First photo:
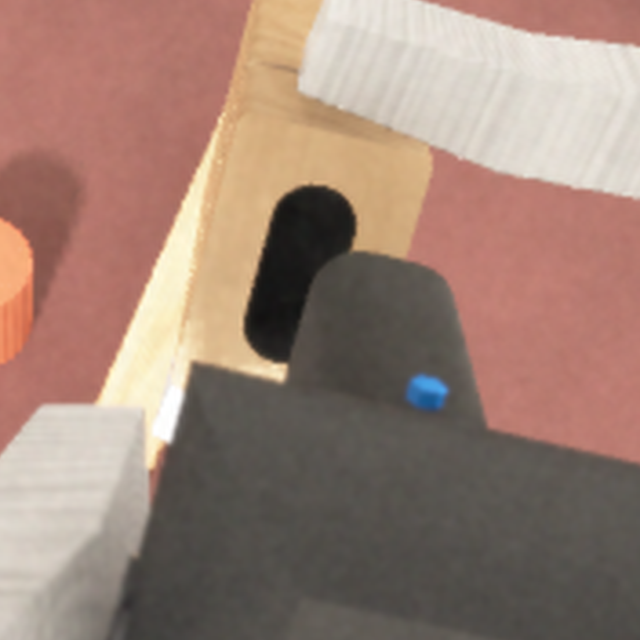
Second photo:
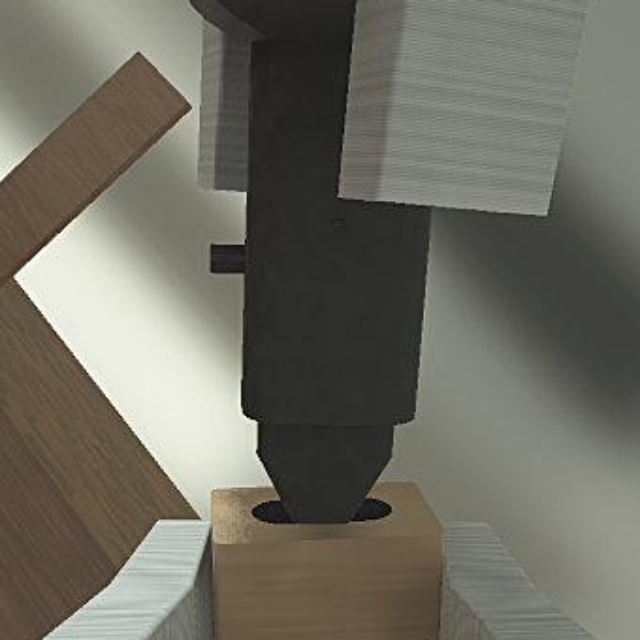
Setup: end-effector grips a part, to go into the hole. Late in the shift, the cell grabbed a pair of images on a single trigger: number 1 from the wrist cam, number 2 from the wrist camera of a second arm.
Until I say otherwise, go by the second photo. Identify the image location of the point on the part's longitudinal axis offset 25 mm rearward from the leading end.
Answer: (332, 305)

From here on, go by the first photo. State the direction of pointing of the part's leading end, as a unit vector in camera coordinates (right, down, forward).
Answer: [-0.07, -0.30, 0.95]

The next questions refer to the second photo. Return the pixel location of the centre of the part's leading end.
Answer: (321, 519)

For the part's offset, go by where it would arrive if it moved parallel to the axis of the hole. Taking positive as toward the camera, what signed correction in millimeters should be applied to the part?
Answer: -5.3 mm

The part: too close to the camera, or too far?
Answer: Too close

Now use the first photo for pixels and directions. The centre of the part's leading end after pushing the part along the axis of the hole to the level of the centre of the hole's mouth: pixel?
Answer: (355, 298)

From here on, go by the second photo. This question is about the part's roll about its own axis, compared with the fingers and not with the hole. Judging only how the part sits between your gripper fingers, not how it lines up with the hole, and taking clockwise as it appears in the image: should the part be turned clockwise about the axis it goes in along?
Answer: No

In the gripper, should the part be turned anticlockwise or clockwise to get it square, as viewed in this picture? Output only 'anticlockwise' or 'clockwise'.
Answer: anticlockwise

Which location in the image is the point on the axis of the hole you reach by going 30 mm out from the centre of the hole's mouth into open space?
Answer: (324, 260)

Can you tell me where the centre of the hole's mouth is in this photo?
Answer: (321, 510)

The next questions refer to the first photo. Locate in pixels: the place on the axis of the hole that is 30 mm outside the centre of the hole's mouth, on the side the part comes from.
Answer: (295, 442)

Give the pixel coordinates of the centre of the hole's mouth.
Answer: (299, 276)

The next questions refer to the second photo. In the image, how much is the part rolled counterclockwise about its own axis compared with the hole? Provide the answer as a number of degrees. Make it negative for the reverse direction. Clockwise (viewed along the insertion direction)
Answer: -1

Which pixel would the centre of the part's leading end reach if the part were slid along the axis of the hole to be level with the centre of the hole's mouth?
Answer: (320, 528)

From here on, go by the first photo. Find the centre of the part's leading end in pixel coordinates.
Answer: (355, 303)

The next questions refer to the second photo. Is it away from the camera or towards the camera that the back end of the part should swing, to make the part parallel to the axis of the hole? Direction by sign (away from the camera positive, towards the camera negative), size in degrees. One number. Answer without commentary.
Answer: 1

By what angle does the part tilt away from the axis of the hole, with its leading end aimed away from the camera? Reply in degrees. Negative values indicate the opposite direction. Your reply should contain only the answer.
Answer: 1

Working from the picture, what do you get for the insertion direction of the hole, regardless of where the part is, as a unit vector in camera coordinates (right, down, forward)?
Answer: [0.00, 0.96, 0.27]

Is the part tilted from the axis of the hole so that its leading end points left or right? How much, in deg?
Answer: 2 deg left

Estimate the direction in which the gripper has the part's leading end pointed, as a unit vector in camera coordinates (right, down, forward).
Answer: [-0.04, 0.96, 0.29]

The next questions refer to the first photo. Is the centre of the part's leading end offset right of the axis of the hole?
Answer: Yes

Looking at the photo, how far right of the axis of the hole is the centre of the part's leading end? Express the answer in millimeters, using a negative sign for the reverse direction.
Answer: 4.8

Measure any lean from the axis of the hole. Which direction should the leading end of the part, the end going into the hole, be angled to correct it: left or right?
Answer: right

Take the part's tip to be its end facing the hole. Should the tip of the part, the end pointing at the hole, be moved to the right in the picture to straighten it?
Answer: Yes
